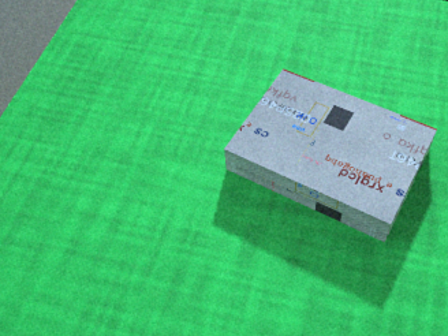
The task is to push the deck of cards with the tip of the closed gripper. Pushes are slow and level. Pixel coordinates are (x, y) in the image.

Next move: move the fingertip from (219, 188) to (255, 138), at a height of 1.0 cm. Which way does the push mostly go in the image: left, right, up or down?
up

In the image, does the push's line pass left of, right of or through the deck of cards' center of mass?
Left of it

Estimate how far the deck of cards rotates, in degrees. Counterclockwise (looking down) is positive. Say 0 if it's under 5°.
-21
